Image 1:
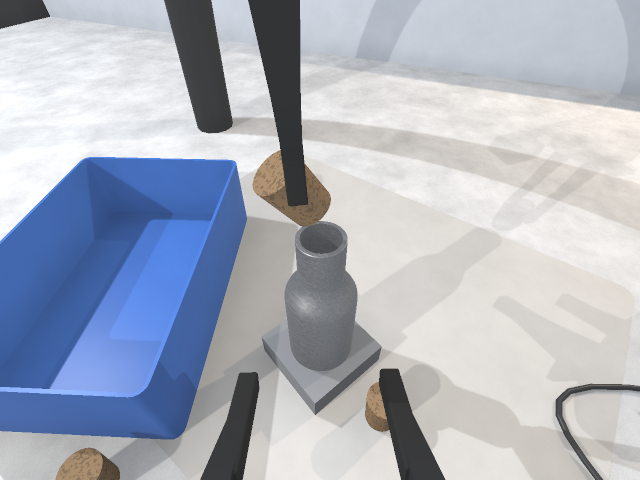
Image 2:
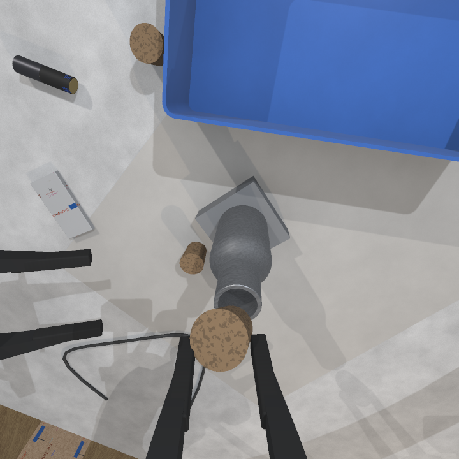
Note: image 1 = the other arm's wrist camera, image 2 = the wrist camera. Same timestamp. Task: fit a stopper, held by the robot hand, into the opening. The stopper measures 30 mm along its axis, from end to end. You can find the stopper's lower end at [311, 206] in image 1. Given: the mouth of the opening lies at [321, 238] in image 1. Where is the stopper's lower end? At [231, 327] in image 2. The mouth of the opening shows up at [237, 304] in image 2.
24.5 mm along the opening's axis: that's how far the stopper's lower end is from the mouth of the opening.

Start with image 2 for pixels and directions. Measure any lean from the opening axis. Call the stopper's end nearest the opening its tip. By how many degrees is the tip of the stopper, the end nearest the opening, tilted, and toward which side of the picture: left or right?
9.3° to the right
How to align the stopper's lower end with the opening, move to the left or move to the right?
right
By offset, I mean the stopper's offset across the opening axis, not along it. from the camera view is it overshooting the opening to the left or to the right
to the left
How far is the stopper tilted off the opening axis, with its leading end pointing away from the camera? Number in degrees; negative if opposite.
33.9
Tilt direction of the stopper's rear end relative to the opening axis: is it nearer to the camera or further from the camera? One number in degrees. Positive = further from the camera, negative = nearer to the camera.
-33.9
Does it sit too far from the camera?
No.
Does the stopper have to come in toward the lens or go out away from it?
out
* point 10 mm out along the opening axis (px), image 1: [321, 224]
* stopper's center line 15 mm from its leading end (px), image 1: [294, 190]
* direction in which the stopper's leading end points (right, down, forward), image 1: [0.54, 0.45, 0.71]
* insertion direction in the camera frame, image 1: [0.00, 0.71, 0.71]
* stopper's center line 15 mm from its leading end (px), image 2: [225, 333]
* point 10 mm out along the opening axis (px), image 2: [236, 316]
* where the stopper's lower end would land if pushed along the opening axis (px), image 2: [233, 298]
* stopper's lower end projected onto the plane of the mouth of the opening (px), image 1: [312, 241]
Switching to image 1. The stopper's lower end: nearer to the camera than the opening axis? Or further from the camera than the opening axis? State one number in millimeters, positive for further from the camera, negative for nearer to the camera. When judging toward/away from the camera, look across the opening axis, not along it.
-3
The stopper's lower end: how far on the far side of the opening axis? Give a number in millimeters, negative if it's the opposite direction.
-3
